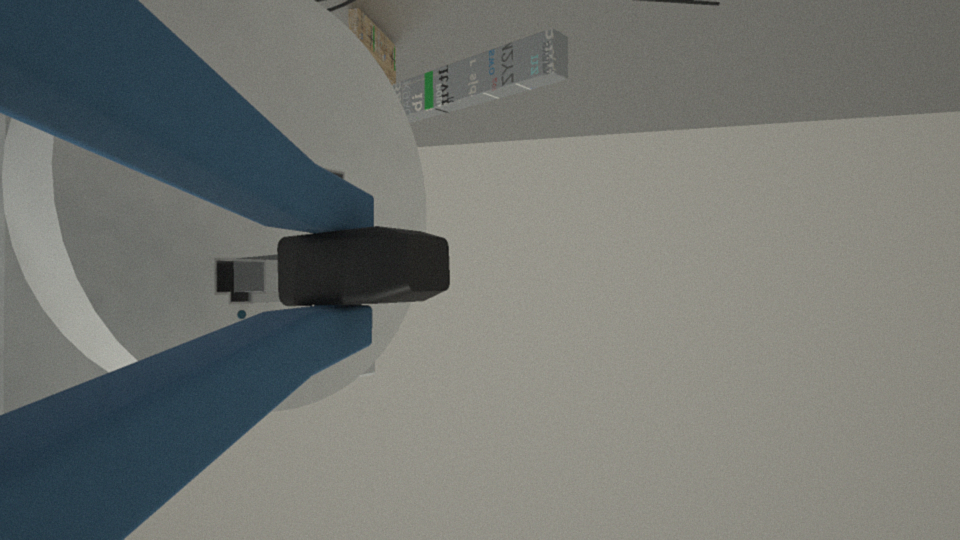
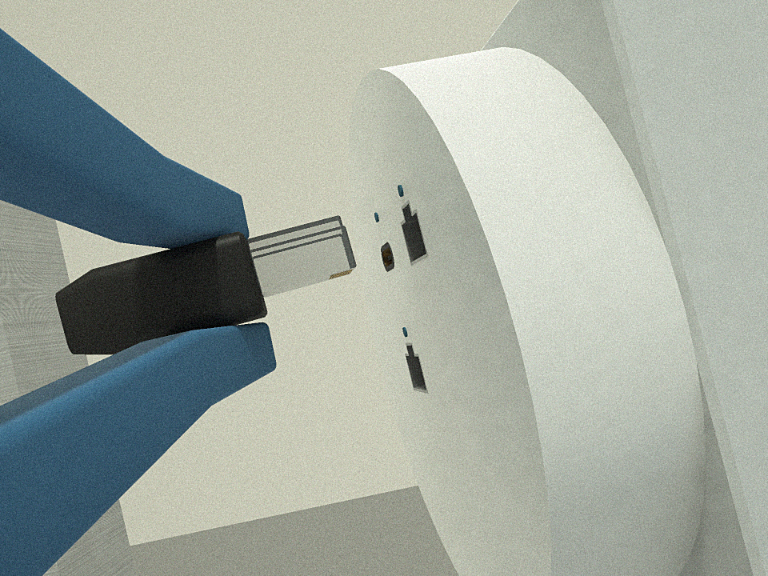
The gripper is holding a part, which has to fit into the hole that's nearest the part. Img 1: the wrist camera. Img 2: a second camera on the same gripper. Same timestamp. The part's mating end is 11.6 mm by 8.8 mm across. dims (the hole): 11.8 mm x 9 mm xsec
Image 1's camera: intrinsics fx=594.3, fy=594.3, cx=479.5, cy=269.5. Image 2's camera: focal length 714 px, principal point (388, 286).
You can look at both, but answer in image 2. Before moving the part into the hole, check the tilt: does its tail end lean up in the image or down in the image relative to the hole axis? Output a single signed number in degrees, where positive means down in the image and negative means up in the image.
2
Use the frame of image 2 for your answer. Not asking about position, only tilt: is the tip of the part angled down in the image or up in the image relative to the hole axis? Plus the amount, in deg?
up, 2°
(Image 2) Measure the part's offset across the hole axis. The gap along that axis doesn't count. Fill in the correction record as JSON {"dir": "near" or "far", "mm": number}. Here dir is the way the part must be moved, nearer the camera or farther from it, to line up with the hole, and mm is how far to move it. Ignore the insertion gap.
{"dir": "far", "mm": 4}
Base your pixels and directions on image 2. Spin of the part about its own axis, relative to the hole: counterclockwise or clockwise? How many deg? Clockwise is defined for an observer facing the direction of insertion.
0°
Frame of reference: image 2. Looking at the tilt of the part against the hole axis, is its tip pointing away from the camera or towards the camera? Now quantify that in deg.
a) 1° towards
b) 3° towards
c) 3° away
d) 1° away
b
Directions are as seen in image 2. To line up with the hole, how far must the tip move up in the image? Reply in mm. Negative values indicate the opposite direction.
0
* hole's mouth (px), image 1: (241, 276)
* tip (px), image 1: (257, 275)
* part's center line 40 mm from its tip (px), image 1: (416, 264)
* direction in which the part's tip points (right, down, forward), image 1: [-0.86, 0.05, 0.50]
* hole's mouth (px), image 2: (413, 238)
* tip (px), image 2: (348, 250)
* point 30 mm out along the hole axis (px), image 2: (236, 278)
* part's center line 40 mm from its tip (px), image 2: (93, 319)
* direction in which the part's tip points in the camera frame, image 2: [0.95, -0.27, 0.14]
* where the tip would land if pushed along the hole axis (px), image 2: (419, 234)
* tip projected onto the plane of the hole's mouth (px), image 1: (222, 276)
